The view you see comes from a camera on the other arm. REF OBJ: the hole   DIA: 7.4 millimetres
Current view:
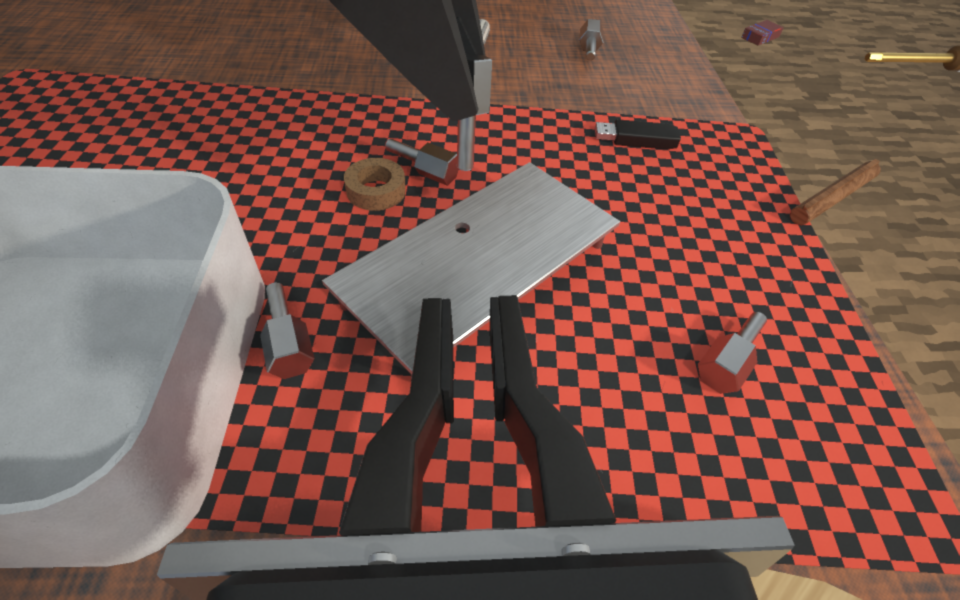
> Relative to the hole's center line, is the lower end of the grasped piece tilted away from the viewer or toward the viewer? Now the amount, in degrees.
Toward, 18°
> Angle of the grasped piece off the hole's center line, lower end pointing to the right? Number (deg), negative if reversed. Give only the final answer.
+1
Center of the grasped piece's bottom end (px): (465, 168)
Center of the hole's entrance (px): (462, 228)
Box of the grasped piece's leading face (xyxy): [458, 166, 471, 170]
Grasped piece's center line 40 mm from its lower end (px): (468, 67)
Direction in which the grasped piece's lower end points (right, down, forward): [-0.05, 0.84, 0.54]
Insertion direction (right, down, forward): [-0.06, 0.63, 0.77]
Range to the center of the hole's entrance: 25.7 cm
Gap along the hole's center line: 34 mm
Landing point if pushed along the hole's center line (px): (462, 228)
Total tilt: 18°
